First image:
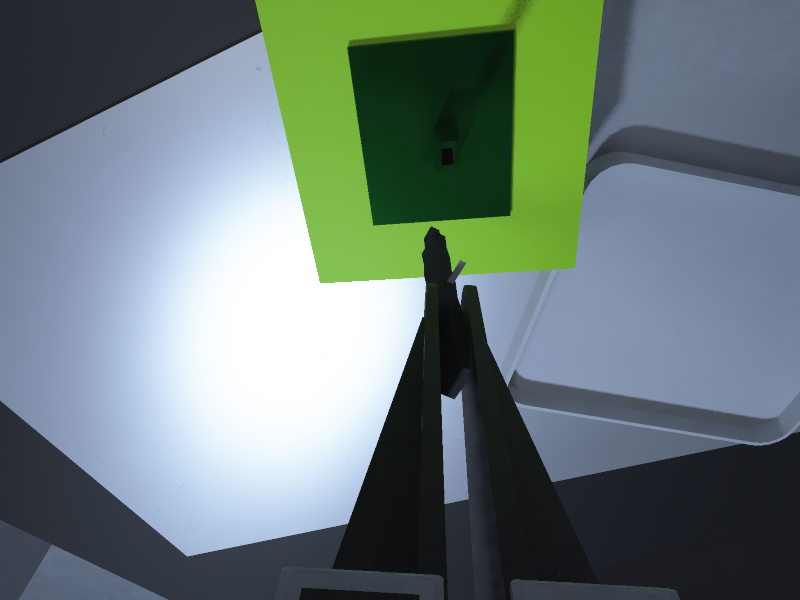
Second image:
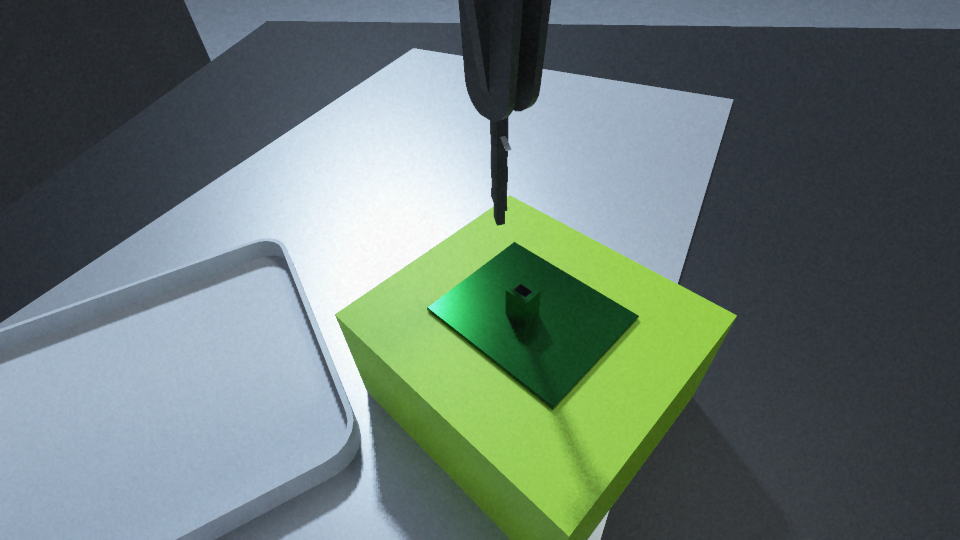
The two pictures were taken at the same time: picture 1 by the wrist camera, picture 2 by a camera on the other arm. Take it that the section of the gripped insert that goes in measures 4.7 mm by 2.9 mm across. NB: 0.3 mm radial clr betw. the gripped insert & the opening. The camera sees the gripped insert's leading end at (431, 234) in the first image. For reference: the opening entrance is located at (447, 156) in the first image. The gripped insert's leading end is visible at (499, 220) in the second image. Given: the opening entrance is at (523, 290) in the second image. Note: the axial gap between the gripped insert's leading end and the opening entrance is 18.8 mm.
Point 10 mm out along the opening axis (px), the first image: (448, 168)
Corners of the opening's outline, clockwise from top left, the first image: (441, 149), (452, 148), (453, 164), (442, 165)
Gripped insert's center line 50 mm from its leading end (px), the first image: (446, 322)
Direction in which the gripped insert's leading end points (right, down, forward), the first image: [-0.02, -0.51, 0.86]
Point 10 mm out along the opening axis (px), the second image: (523, 270)
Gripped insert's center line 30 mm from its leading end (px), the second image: (499, 150)
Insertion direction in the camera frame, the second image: [0.04, 0.70, 0.71]
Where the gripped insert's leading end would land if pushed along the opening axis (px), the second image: (499, 259)
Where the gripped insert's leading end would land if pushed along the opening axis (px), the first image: (431, 207)
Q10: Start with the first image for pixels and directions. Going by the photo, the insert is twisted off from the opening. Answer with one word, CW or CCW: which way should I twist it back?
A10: CCW
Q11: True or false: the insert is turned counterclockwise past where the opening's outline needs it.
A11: False
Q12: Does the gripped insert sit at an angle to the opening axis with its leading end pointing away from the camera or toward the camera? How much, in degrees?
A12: Away, 5.1°
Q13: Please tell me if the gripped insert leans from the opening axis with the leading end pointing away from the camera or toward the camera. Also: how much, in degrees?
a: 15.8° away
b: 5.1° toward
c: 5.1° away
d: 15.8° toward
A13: c
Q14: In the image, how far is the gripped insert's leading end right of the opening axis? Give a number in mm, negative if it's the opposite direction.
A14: -5.8
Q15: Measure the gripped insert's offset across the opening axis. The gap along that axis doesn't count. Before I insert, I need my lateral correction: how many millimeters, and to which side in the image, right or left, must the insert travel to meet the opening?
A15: 5.8 mm, right
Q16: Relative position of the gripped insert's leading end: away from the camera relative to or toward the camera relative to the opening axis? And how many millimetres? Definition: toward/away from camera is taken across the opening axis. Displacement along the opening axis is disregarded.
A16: Away, 17.1 mm
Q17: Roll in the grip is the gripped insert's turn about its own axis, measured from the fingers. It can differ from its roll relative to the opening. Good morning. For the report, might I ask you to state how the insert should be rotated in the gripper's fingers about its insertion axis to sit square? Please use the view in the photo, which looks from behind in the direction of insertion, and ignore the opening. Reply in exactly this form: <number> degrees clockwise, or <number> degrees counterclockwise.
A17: 25.5 degrees counterclockwise
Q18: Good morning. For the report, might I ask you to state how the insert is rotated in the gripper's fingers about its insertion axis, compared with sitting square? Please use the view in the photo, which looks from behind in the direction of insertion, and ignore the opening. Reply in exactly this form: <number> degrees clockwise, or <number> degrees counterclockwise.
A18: 25.5 degrees clockwise
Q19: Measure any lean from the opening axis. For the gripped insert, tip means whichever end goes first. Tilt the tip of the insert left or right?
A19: Right
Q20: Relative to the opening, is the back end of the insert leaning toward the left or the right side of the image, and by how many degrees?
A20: Toward the right side, 3.9 degrees
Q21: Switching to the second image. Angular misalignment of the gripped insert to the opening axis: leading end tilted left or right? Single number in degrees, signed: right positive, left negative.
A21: -1.0
